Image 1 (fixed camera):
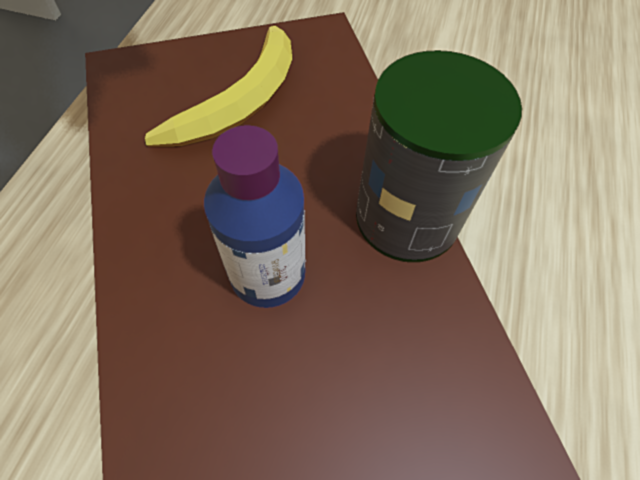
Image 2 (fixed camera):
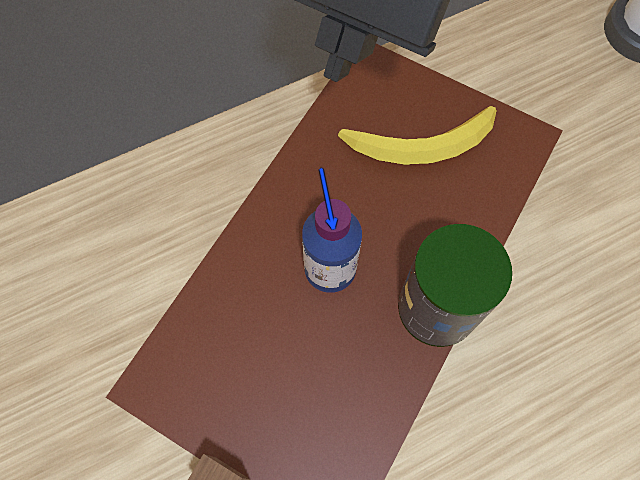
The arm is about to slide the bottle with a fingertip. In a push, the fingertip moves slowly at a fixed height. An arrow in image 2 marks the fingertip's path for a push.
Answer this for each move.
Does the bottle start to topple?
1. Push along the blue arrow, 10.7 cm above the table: Yes.
